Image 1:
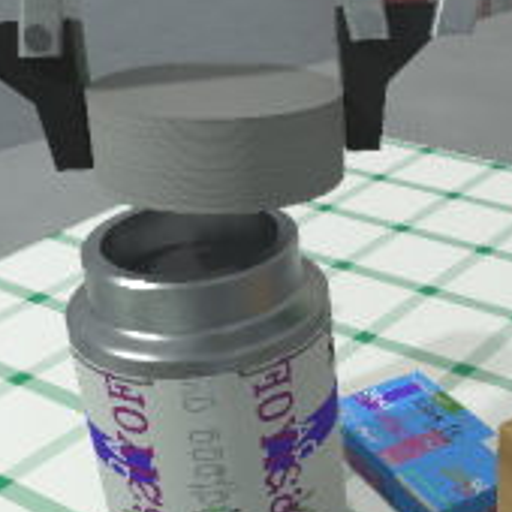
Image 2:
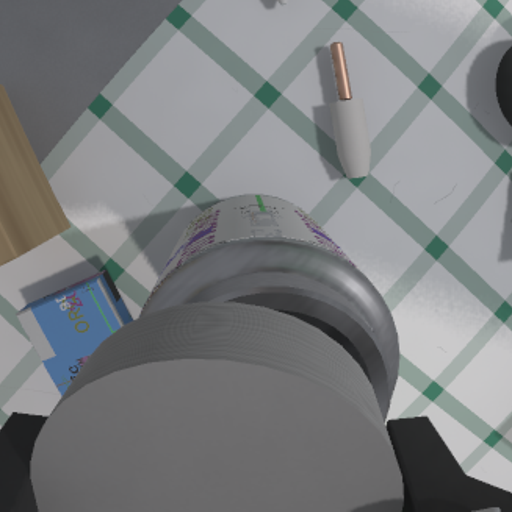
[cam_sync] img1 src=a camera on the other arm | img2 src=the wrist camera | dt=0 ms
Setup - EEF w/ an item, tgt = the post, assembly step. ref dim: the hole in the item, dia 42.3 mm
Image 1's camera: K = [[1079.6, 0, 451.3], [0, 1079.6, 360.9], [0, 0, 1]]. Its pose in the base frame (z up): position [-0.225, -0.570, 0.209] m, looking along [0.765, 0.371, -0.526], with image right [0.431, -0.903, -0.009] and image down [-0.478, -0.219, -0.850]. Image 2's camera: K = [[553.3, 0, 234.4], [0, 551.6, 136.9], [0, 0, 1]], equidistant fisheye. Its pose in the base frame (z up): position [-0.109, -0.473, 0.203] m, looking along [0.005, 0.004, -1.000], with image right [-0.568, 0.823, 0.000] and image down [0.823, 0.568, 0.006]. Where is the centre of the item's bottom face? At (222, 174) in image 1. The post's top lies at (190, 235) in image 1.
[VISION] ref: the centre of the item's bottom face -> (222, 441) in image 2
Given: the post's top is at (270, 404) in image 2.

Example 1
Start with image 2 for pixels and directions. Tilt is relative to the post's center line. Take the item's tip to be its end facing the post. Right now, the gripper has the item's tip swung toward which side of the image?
Right
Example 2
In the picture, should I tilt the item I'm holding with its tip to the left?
Yes
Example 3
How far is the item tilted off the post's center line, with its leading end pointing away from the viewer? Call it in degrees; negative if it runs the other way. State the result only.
-4
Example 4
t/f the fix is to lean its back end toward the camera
true
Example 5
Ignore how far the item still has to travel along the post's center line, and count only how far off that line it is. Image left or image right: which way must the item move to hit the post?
Image right
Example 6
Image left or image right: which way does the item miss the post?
Image left
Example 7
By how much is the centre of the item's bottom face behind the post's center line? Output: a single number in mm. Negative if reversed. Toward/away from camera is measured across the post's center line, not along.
0
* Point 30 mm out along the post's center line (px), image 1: (167, 81)
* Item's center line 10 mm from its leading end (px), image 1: (219, 122)
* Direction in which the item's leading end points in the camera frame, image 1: [-0.04, 0.89, 0.45]
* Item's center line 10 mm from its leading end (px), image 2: (216, 484)
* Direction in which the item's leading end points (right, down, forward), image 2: [0.06, -0.09, 0.99]
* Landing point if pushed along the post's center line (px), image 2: (224, 404)
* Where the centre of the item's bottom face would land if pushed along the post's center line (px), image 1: (230, 232)
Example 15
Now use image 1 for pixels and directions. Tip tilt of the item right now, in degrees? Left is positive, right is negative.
+4°
